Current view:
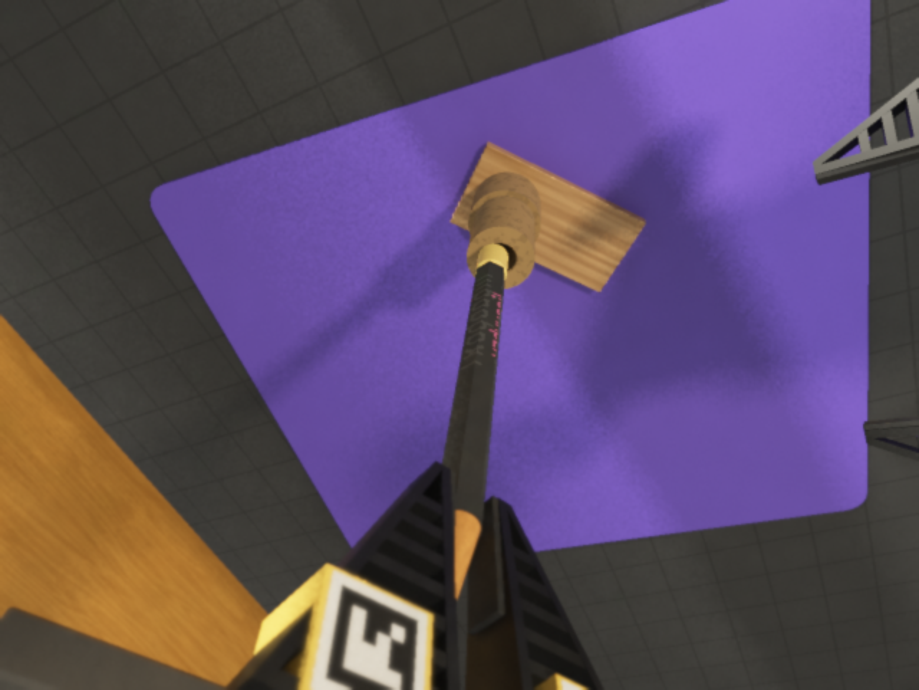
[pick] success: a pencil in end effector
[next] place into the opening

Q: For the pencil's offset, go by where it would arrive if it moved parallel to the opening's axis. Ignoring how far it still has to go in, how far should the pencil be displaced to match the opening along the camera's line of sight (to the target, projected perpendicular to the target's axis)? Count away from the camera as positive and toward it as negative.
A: +1 mm

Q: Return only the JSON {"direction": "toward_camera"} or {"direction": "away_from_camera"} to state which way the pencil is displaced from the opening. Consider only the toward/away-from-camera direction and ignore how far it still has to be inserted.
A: {"direction": "toward_camera"}

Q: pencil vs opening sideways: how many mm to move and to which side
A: 2 mm, right
